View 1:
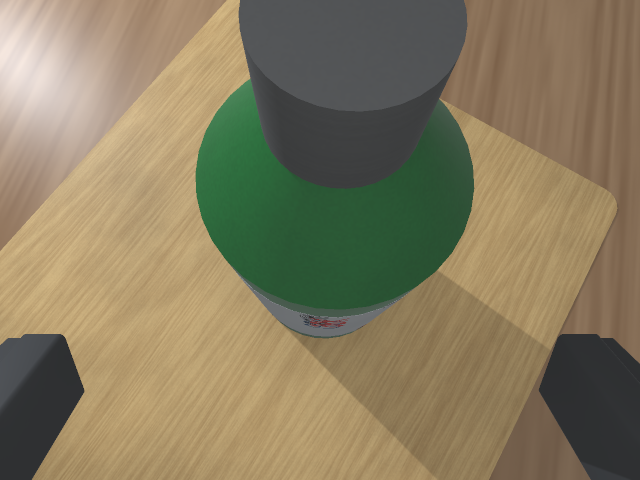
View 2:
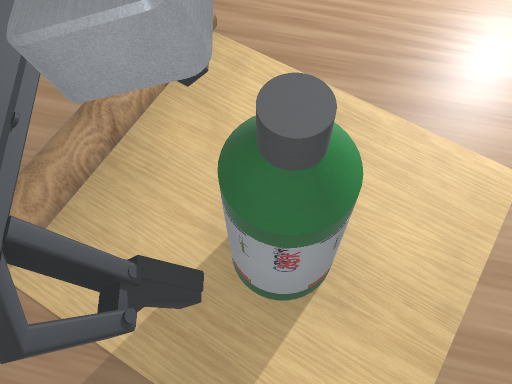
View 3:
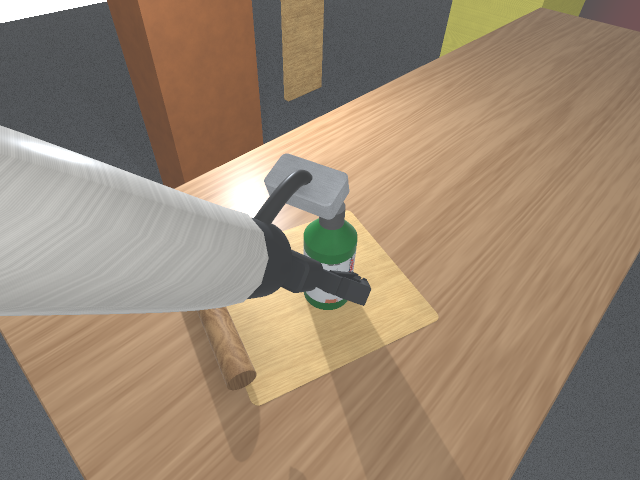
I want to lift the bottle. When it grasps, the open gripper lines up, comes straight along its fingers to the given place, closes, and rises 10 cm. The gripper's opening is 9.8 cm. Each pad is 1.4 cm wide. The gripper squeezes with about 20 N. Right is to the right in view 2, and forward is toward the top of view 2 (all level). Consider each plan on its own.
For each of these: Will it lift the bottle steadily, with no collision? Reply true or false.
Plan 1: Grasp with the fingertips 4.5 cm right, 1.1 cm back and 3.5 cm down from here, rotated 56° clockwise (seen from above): true
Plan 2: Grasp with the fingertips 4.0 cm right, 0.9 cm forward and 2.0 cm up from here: true
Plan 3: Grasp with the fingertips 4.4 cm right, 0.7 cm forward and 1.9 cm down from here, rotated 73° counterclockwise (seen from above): true
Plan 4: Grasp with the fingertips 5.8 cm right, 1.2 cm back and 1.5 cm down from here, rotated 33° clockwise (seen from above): true
